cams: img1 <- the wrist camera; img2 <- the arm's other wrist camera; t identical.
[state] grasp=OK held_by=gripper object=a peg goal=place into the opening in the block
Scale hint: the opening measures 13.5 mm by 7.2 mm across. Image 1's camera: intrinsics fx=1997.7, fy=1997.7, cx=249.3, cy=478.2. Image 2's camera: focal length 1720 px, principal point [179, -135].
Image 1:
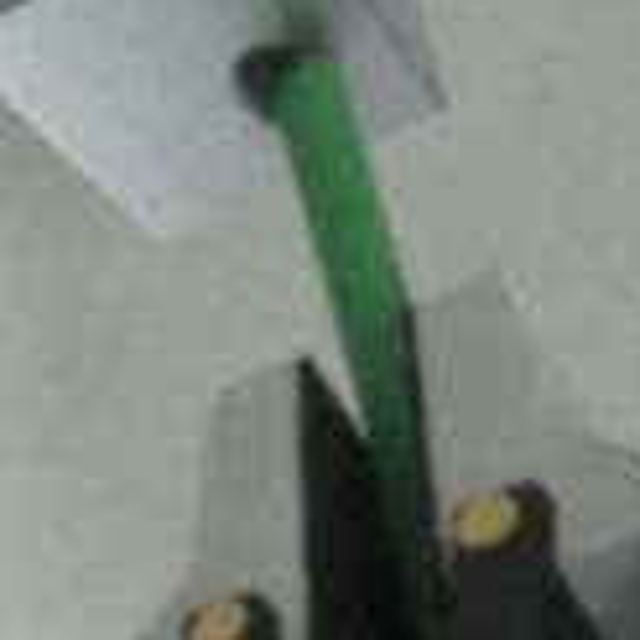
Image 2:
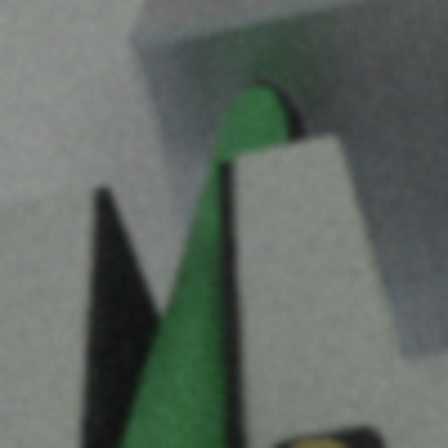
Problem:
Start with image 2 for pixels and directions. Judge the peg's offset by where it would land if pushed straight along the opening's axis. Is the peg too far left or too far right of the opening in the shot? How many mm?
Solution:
Left, 2 mm
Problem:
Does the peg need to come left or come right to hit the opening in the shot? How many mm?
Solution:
Right, 2 mm
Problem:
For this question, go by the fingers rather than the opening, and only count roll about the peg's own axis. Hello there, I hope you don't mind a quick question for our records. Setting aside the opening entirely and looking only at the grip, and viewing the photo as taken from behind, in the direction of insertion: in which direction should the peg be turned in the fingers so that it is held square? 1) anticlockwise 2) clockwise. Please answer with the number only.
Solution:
1
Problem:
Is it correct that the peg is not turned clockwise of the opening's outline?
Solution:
No
